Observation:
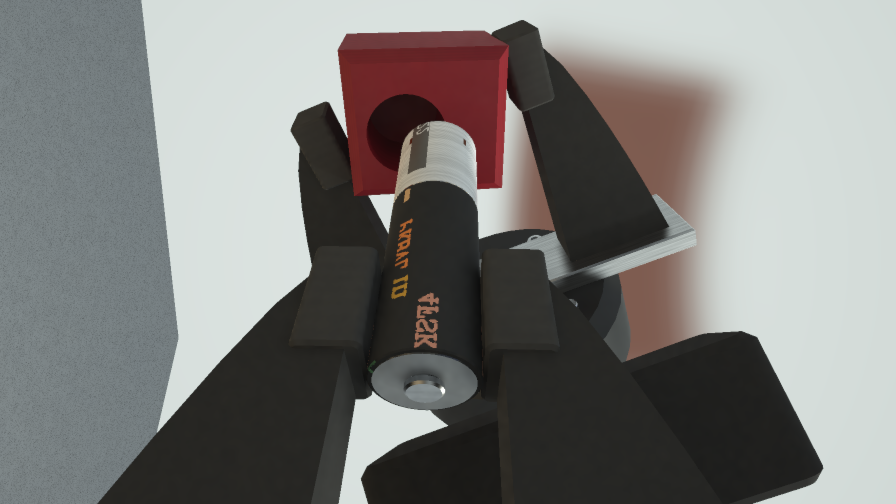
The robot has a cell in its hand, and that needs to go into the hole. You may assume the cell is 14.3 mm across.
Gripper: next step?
Tilt the cell's tail end 10.3° to the right and 13.2° nearer to the camera, pivoting on its tip. Move the cell 5.5 mm to the left and 1.6 mm nearer to the camera. Then guide it straight in.

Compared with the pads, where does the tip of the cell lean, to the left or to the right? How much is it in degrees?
0.0°
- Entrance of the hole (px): [406, 135]
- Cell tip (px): [438, 153]
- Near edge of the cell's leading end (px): [430, 120]
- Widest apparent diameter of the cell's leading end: 74 px
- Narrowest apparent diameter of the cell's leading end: 63 px
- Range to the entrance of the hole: 10.7 cm
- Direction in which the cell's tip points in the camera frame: [0.02, -0.70, 0.71]
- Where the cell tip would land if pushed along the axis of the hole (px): [433, 136]
